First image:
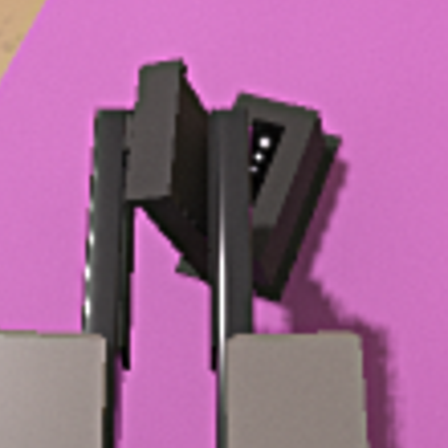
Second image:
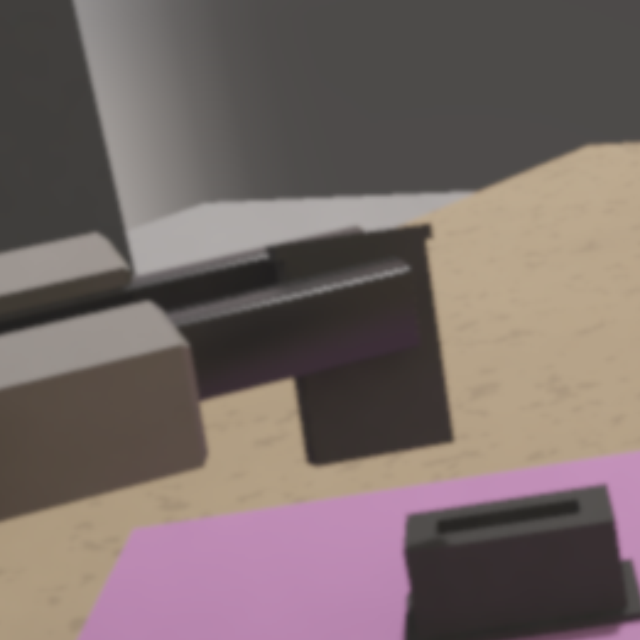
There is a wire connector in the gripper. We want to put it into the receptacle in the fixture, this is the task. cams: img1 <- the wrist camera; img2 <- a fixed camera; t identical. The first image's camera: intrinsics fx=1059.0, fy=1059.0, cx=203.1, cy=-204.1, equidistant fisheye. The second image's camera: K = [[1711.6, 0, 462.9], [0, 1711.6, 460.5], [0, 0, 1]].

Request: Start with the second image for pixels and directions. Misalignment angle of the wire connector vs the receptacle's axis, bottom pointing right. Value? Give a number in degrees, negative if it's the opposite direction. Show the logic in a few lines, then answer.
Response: Bottom at [380, 453]
20 mm back along its center line: [357, 291]
If it were straight, that would be at [351, 296]
The difference has a component of 5.3 px right
At about 8.32 px/mm, that's 5.3 / 8.32 = 0.6 mm
Its tail end leans asin(0.6 / 20) = 2° that way, so its bottom points left
So: -2

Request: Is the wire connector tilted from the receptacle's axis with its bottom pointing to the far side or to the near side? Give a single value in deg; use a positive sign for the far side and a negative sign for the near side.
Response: -11

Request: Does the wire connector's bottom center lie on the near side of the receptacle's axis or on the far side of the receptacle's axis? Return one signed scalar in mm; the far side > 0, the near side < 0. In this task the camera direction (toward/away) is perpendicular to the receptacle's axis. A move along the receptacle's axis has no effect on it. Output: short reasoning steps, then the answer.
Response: The second image: bottom at [380, 453], receptacle at [507, 516]
The first image: bottom at [228, 228], receptacle at [249, 172]
Let g be the gap along the axis, d the offset away from the second image's camera, and s the offset to the right in the second image
s ≈ -14.2 mm
In the second image it looks 10.2 mm out along the axis: 0.94 g + 0.35 d + 0.01 s = 10.2
In the first image it looks -5.1 mm across the axis (right is positive): -0.83 d + 0.56 s = -5.1
Solving: g = 12.3 mm, d = -3.4 mm
So: -3.4

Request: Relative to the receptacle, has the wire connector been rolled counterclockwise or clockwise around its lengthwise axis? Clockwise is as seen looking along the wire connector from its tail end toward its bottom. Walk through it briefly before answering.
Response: Across its bottom, its midline runs from [310, 466] to [449, 441]
Matched to the receptacle, that would run from [308, 463] to [453, 443]
So it's rolled about 20° counterclockwise
So: Counterclockwise
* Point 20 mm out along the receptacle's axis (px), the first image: [228, 110]
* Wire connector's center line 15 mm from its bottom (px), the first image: [189, 176]
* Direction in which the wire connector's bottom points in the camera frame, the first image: [0.34, 0.74, 0.58]
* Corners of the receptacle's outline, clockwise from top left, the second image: [436, 520], [578, 498], [581, 513], [435, 535]
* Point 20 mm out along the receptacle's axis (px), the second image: [482, 366]
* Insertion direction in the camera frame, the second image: [0.16, 0.94, 0.32]
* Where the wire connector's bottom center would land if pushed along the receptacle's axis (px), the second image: [398, 545]
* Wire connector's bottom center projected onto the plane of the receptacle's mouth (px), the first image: [242, 260]
